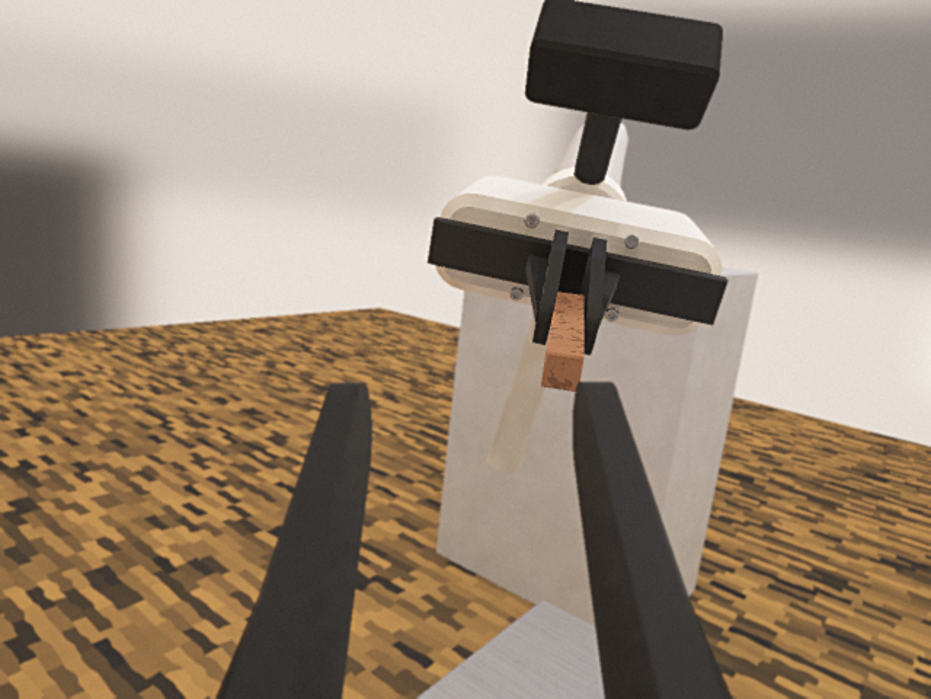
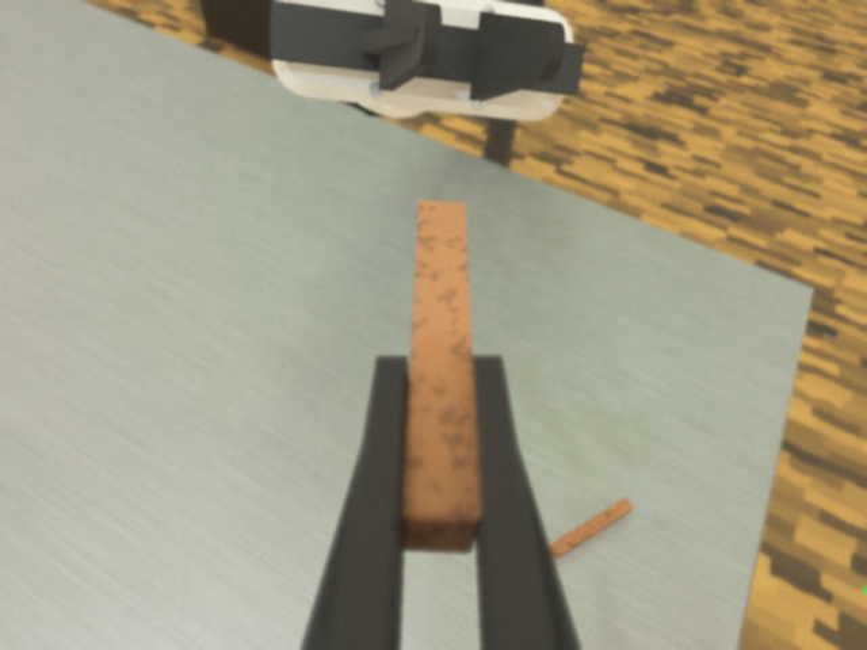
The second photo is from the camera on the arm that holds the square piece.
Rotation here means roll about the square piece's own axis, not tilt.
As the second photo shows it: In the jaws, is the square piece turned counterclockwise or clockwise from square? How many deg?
5 degrees clockwise
